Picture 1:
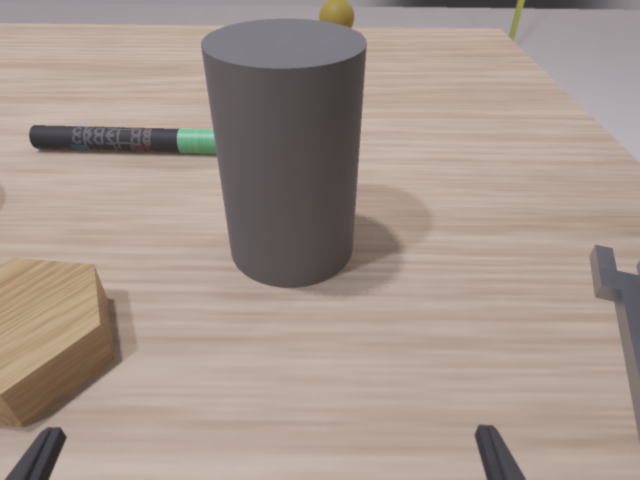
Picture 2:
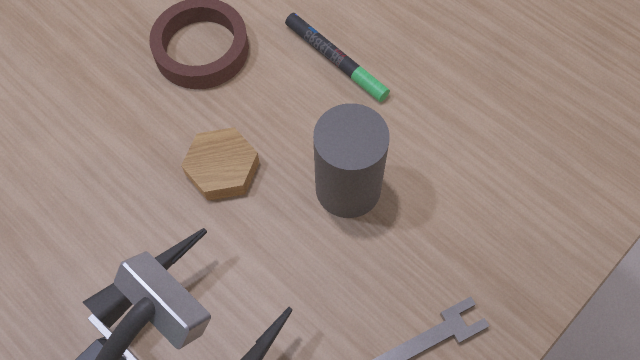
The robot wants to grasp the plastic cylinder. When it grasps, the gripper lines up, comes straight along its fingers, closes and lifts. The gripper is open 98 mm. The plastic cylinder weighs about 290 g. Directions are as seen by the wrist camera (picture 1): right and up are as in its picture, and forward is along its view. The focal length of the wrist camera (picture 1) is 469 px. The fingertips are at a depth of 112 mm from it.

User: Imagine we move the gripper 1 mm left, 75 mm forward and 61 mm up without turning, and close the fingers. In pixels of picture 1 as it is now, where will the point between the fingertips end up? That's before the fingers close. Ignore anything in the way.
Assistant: (288, 201)

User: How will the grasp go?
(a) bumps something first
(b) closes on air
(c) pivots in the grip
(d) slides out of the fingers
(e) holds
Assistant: b
